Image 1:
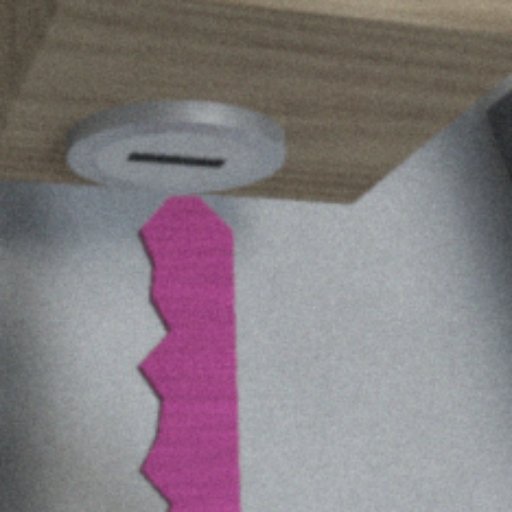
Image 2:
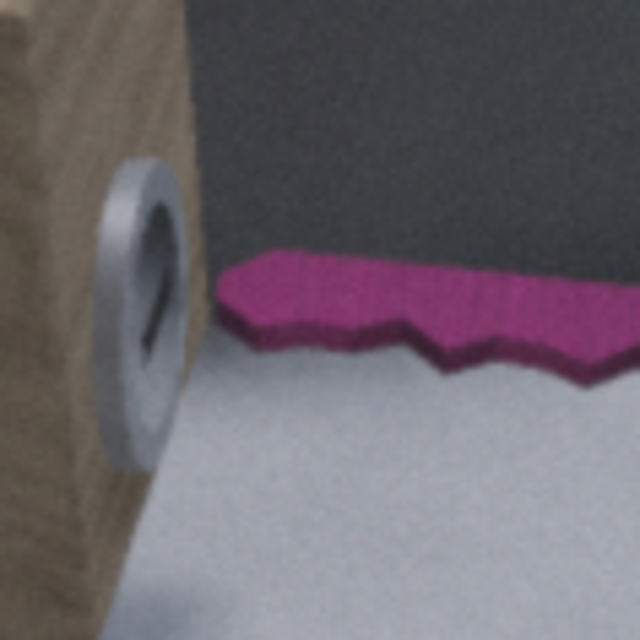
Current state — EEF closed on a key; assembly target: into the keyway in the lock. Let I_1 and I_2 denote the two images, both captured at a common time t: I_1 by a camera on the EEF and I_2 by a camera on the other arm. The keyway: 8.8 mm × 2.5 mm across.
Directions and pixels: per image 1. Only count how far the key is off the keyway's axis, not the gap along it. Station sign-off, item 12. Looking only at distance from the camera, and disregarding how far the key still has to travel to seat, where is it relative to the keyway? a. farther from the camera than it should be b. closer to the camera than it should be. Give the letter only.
b
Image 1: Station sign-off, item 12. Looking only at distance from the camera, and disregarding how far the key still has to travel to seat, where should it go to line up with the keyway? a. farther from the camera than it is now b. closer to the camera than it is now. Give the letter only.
a
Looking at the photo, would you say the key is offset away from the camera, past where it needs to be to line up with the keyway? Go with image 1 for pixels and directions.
No
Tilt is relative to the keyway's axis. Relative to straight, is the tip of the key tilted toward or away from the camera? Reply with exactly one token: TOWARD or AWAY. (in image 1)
TOWARD
